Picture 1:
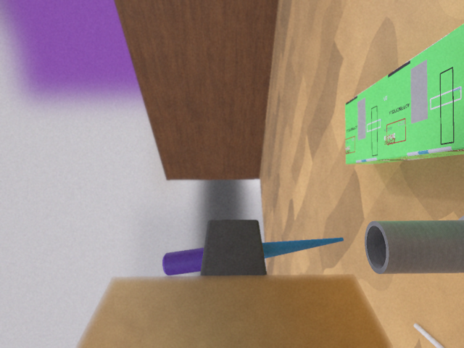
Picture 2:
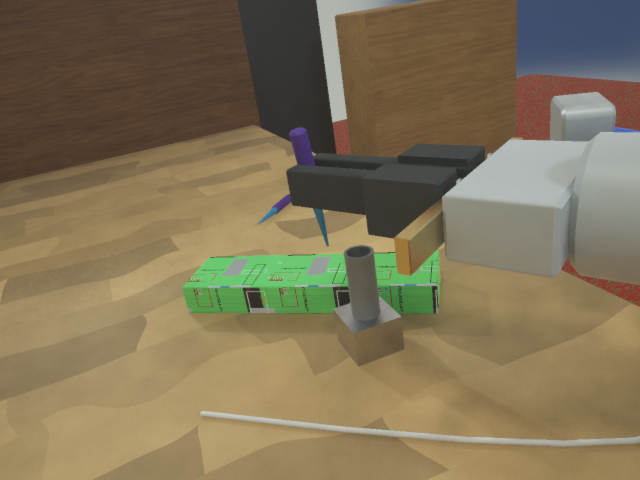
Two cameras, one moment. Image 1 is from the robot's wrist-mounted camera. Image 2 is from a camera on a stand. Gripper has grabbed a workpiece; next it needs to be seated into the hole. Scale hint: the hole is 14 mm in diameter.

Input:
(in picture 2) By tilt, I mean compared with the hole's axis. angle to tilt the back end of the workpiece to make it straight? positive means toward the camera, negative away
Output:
-7.3°
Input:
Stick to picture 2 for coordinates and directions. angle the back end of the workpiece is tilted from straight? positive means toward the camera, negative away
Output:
+7.3°
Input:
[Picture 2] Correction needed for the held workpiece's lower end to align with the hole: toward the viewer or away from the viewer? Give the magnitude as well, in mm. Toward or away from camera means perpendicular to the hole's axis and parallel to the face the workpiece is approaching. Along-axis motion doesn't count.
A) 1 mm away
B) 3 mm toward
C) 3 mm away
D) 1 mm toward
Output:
B
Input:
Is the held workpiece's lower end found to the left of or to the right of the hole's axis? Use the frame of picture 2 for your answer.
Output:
left
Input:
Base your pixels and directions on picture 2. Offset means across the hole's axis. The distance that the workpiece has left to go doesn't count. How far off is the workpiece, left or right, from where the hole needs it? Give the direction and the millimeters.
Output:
17 mm left
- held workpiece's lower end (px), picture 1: (343, 239)
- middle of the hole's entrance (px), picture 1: (375, 246)
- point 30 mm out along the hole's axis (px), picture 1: (285, 247)
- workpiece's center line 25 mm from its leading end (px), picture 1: (279, 248)
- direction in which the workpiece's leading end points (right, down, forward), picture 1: [0.99, -0.15, -0.04]
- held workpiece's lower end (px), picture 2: (327, 245)
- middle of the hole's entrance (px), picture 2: (358, 251)
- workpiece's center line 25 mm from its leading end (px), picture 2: (317, 208)
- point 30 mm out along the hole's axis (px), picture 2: (352, 202)
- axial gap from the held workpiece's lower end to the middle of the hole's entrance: 5 mm
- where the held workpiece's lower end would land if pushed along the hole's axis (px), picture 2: (328, 253)
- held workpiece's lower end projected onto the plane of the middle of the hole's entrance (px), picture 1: (355, 239)
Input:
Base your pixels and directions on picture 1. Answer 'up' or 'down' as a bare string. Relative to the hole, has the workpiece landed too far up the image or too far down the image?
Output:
up
